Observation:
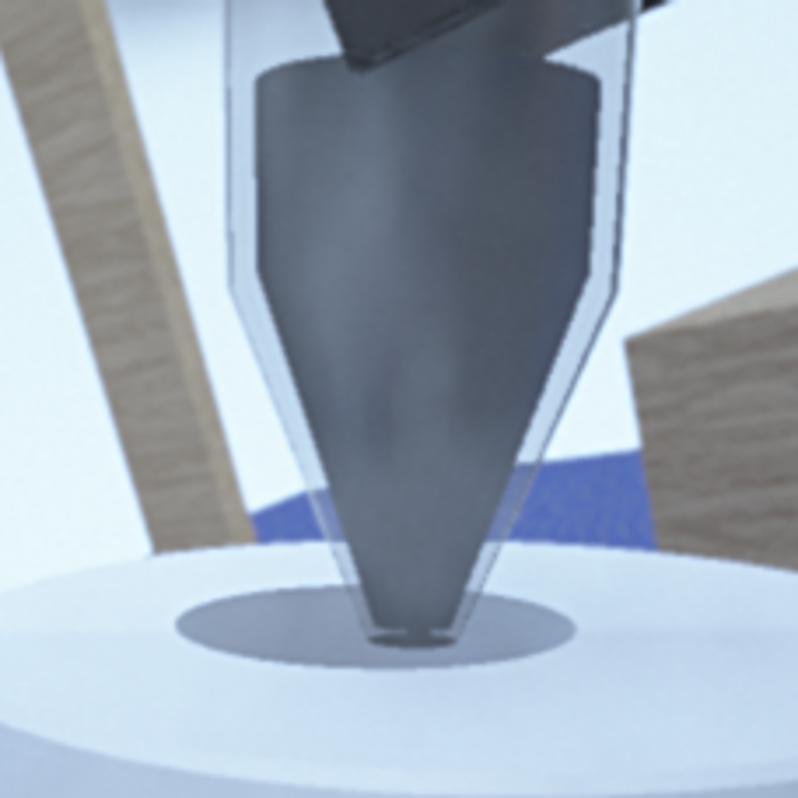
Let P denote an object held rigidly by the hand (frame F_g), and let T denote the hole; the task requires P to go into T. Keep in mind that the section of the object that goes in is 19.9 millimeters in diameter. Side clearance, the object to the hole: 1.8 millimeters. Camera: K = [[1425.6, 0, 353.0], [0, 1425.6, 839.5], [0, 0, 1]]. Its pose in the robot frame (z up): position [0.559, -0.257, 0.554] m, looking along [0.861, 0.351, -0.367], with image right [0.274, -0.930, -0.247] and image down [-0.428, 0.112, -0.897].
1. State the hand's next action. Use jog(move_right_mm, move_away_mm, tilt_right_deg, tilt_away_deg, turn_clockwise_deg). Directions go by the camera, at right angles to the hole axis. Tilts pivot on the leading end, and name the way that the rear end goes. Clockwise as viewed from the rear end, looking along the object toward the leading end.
jog(-2.1, 6.1, 0, -2, 0)

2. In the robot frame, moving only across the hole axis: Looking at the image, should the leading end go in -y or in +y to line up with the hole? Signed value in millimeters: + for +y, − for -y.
3.6

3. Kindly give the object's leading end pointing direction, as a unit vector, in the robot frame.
[-0.14, 0.23, -0.96]

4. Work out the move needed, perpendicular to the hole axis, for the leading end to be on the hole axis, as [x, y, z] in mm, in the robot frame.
[5.3, 3.6, 0.3]

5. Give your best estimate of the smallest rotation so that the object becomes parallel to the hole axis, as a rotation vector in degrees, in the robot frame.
[0, -2, -1]

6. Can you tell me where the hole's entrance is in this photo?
(375, 621)

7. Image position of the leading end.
(412, 640)

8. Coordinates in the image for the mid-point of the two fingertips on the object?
(335, 11)

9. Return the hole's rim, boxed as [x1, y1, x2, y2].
[174, 584, 577, 669]

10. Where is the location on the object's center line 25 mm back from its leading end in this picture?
(425, 135)

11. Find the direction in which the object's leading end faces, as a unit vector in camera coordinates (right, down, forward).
[-0.01, 0.95, 0.31]

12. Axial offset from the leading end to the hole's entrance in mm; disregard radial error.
0.3 mm

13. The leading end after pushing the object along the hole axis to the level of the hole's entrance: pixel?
(412, 645)

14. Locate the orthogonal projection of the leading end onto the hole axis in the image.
(375, 617)

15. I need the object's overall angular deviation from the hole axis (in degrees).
2.4°
